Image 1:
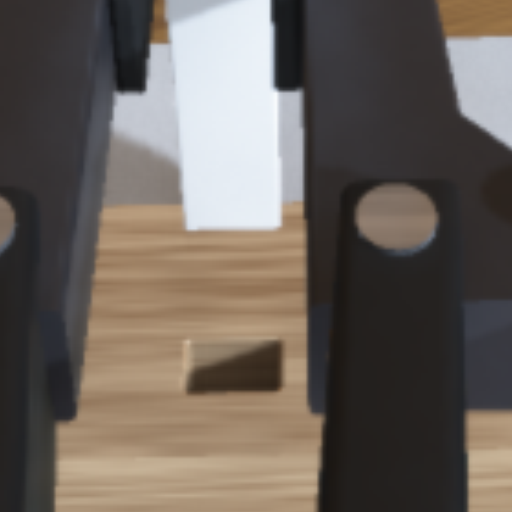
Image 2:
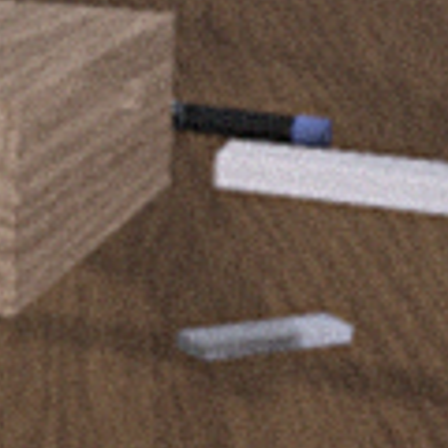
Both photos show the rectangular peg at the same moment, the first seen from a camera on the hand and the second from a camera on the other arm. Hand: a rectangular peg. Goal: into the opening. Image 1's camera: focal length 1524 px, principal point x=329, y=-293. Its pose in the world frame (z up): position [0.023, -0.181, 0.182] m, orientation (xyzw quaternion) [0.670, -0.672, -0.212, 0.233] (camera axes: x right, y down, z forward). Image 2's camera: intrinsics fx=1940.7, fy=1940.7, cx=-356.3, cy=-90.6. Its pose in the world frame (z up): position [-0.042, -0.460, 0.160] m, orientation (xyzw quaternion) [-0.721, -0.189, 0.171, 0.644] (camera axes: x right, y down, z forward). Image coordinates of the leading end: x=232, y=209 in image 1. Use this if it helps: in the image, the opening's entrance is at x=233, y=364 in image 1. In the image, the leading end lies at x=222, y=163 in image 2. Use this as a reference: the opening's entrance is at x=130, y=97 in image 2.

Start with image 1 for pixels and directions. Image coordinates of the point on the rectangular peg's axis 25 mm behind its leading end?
x=223, y=39
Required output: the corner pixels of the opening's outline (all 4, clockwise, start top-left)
x=186, y=341, x=280, y=338, x=280, y=389, x=184, y=391
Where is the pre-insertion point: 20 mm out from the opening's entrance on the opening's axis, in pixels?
x=226, y=246
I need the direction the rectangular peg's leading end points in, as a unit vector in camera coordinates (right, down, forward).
[-0.01, 0.80, 0.60]
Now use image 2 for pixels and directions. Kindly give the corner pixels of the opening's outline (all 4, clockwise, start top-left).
x=122, y=85, x=139, y=74, x=139, y=108, x=121, y=120
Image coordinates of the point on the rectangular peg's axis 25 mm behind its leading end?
x=403, y=183
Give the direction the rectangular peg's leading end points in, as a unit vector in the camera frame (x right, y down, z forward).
[-0.87, -0.05, 0.49]
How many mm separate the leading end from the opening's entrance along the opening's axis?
13.7 mm
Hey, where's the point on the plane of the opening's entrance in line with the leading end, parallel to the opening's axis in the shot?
x=129, y=152
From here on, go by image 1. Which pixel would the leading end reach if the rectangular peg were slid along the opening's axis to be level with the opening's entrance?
x=236, y=288
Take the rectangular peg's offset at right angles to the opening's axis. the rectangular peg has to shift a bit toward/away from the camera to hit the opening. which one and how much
toward, 8.3 mm
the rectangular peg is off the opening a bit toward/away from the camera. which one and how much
away, 8.3 mm
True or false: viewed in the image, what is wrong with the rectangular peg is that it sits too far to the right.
True
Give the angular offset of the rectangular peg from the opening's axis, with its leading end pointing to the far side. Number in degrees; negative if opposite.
0
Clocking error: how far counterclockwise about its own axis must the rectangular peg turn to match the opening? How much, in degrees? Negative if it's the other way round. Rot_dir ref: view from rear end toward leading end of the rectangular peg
0
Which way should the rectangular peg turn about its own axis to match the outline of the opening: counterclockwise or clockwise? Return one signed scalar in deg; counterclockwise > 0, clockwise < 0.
0
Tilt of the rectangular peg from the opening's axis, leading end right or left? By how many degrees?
0°
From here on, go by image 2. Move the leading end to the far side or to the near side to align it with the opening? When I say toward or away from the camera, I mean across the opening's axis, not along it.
near side
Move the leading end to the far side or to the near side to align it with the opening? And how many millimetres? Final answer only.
near side, 1.6 mm
